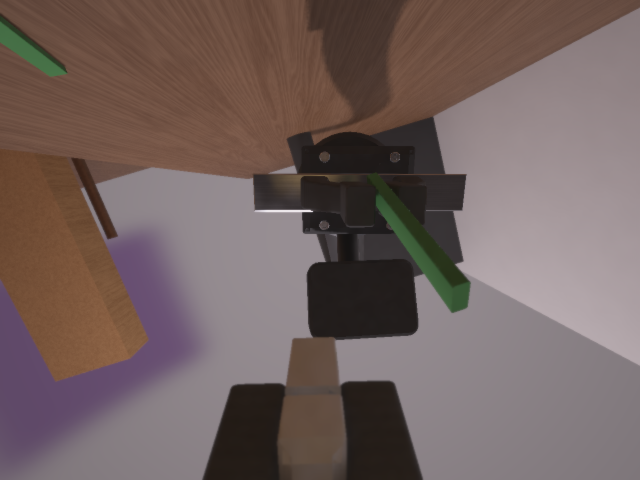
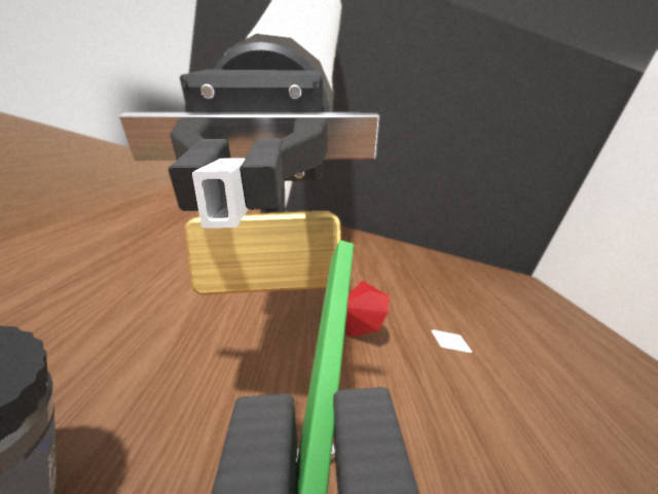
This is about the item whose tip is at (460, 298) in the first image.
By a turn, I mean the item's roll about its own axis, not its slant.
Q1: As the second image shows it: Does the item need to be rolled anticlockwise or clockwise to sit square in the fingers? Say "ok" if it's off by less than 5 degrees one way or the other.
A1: anticlockwise

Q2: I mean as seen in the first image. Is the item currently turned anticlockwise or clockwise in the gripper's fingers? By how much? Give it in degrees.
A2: anticlockwise, 14 degrees

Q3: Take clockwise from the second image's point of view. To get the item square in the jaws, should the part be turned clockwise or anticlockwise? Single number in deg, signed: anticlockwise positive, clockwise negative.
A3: 14
